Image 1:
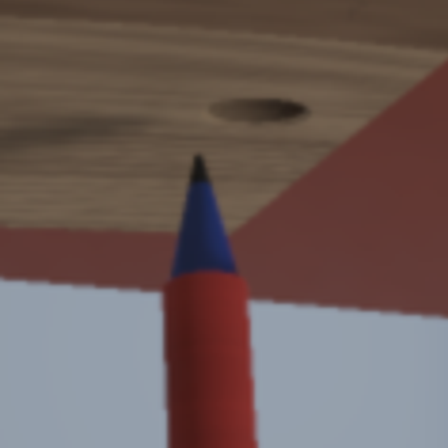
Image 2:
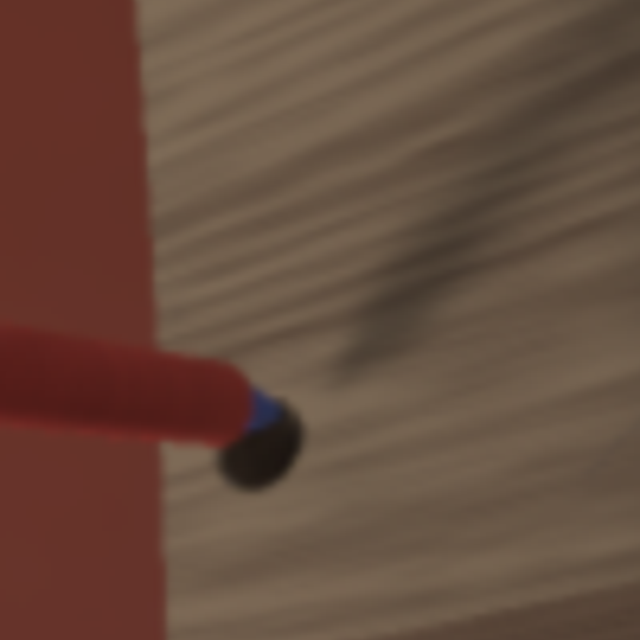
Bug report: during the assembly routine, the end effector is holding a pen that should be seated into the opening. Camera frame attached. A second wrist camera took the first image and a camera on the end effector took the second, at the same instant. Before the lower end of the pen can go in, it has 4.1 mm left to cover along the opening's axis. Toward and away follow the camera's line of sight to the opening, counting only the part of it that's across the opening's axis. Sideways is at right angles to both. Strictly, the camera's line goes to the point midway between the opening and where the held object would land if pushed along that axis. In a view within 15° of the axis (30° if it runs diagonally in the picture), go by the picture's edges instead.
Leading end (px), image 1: (198, 156)
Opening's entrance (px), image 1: (256, 114)
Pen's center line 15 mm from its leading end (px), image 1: (206, 320)
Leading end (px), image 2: (284, 413)
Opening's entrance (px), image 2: (258, 440)
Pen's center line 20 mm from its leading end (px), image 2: (167, 397)
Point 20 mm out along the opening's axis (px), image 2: (136, 370)
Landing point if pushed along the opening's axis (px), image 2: (307, 427)
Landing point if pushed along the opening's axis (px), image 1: (198, 110)
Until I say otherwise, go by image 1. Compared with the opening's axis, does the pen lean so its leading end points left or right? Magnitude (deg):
Left, 3 degrees
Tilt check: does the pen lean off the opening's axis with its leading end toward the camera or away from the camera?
Away
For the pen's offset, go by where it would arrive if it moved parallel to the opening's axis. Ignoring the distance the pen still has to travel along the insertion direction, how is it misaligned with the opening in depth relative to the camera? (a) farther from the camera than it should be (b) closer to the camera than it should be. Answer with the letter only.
b
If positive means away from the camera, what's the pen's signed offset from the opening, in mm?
-1.1 mm
